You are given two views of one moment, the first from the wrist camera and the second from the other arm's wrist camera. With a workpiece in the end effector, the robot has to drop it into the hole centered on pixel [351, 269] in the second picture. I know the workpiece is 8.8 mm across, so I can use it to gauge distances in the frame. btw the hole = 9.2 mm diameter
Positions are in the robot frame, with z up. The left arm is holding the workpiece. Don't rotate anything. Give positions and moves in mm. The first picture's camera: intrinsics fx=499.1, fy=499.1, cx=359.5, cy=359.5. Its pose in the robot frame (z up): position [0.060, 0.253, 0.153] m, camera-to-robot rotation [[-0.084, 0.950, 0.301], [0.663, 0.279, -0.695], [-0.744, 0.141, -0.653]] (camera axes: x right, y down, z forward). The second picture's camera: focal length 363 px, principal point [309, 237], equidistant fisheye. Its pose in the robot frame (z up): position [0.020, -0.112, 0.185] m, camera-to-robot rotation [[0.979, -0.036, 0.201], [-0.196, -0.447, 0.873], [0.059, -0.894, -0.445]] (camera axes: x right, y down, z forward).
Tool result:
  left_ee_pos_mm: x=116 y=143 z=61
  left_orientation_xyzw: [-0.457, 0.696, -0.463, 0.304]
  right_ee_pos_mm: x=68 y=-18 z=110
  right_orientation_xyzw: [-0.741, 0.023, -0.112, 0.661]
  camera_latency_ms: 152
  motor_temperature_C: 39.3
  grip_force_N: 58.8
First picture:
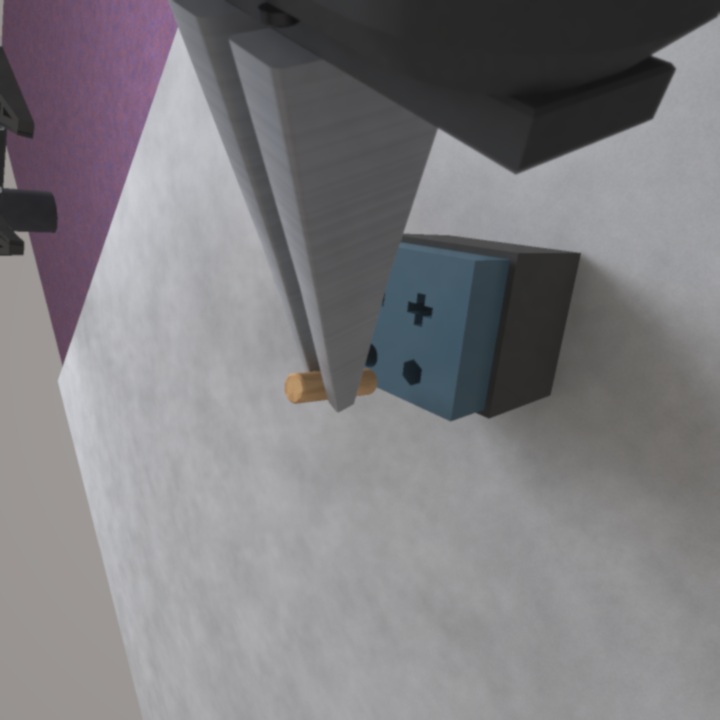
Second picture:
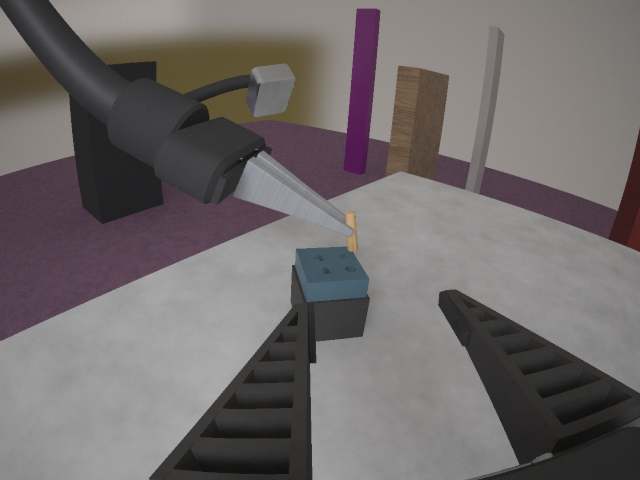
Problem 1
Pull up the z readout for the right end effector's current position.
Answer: 110 mm
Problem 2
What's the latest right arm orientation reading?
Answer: [-0.741, 0.023, -0.112, 0.661]
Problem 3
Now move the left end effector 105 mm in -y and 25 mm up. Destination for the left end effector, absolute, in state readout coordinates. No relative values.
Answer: x=116 y=38 z=86
